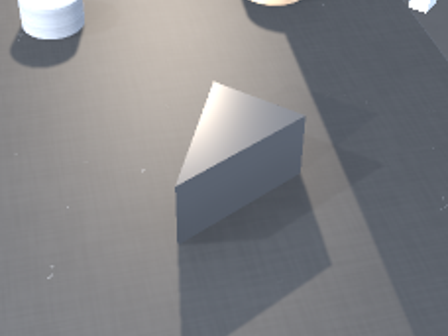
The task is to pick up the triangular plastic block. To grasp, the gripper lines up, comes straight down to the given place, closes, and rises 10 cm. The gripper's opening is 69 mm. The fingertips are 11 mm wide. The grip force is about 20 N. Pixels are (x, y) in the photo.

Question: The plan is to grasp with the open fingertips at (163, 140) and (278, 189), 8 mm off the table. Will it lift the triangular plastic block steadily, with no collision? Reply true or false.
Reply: true
